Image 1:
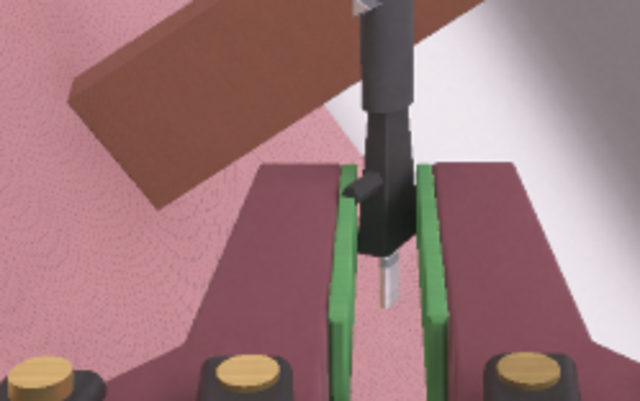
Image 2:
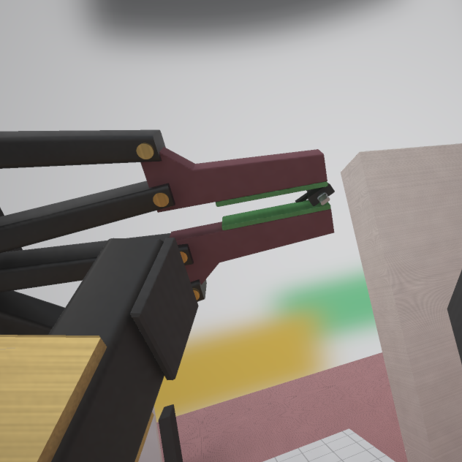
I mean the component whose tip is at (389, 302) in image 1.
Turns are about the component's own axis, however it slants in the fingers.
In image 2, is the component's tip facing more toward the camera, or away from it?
Toward
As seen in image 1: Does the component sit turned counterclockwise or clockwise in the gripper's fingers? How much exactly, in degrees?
26° clockwise
